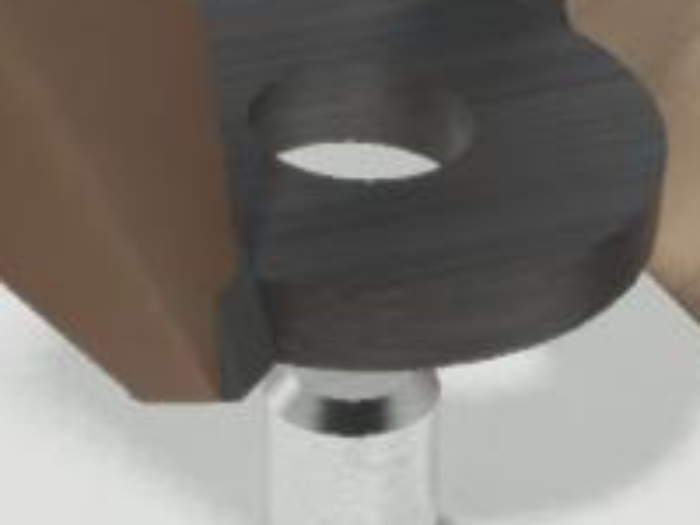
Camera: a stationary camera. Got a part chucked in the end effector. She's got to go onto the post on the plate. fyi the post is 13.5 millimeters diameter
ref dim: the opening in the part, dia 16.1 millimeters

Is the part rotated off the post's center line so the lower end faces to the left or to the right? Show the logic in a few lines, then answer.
Lower end at (356, 200)
10 mm back along its center line: (363, 80)
If it were straight, that would be at (357, 80)
The difference has a component of 6.1 px to the right
At about 14.25 px/mm, that's 6.1 / 14.25 = 0.4 mm
Its tail end leans asin(0.4 / 10) = 2° that way, so its lower end points to the left
So: Left
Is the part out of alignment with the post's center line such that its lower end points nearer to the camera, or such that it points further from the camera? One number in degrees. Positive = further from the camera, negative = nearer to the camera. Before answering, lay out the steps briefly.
If it were straight, the part would be seen about 58° from end-on
It's seen about 58° from end-on
Its tail end leans 58 - 58 = 0°
So: 0
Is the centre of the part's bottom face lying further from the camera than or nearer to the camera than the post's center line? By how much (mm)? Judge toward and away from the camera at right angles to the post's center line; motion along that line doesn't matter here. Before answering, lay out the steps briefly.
Lower end at (356, 200), post at (352, 364)
Gap along the axis ≈ 17.3 mm
Pushed straight on, it lands at (354, 395)
Its miss has a component of 31.3 px nearer to the camera
Scale that way ≈ 7.54 px/mm
Offset = 31.3 / 7.54 = 4.2 mm
So: 4.2 mm nearer
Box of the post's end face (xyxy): [289, 329, 414, 399]
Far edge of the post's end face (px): (352, 329)
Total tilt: 3°
